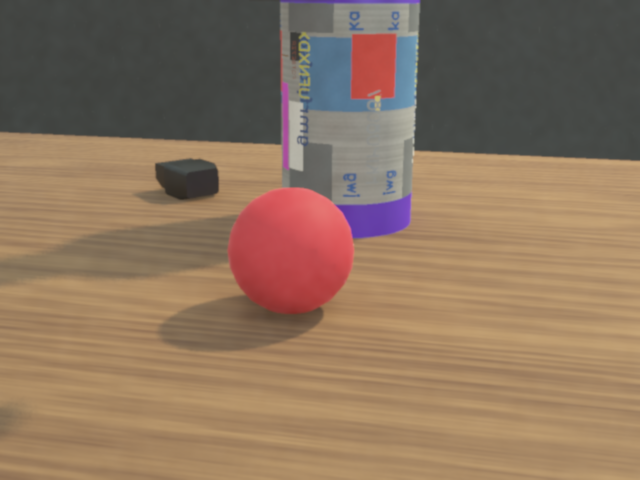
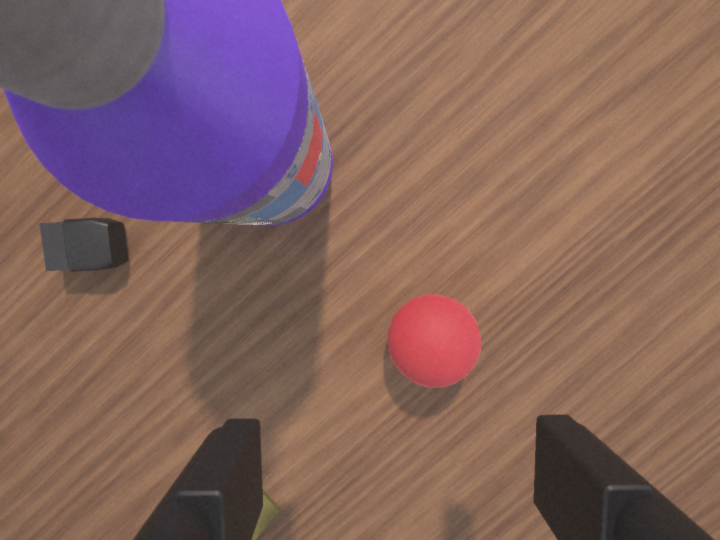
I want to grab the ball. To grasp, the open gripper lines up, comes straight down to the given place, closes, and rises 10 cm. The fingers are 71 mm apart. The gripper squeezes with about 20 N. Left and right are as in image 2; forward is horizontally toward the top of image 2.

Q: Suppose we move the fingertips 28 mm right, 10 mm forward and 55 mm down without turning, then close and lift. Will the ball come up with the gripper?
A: No
